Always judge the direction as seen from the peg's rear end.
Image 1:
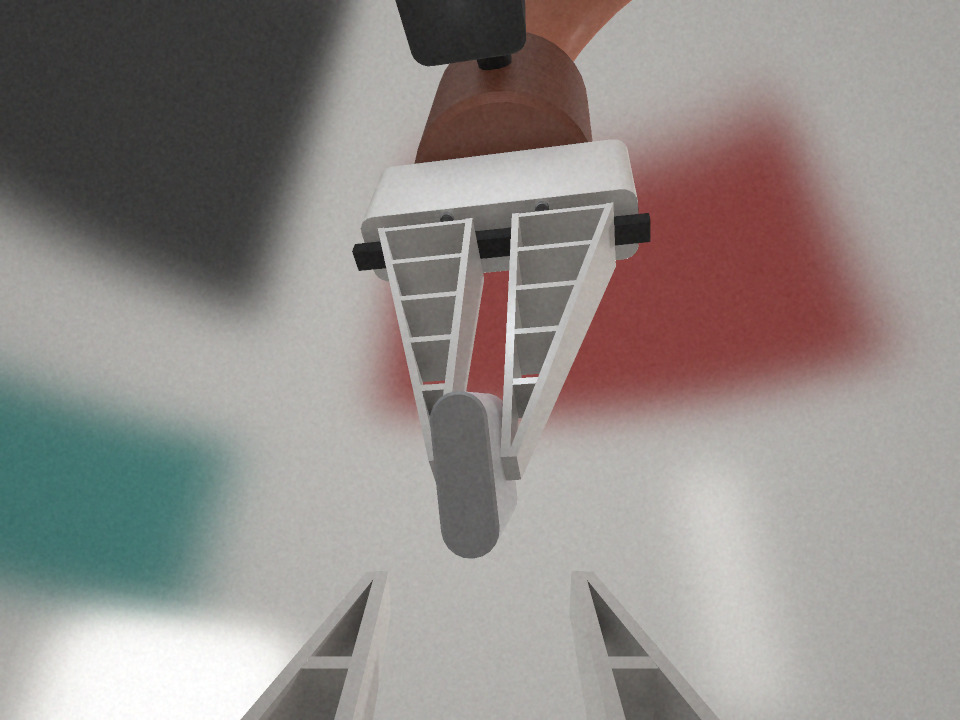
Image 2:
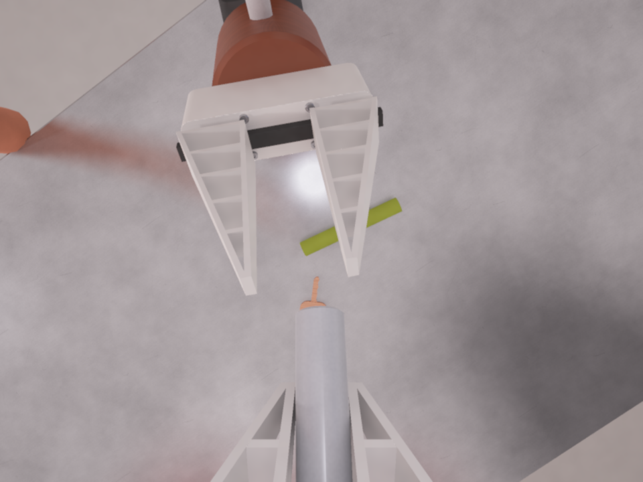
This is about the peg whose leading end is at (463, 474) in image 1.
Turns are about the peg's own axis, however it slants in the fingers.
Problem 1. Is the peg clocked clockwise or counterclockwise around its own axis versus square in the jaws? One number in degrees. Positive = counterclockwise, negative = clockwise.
-3
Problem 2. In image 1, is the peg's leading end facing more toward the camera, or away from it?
Toward
